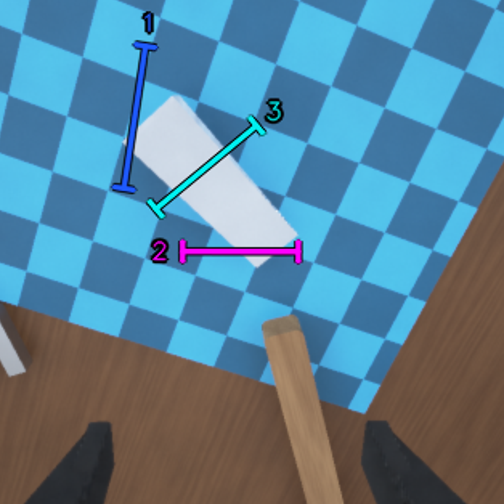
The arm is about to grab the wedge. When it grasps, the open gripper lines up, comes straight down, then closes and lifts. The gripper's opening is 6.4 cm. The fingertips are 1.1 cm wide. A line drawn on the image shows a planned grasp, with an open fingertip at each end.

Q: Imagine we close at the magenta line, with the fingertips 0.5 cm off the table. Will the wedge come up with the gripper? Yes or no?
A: No
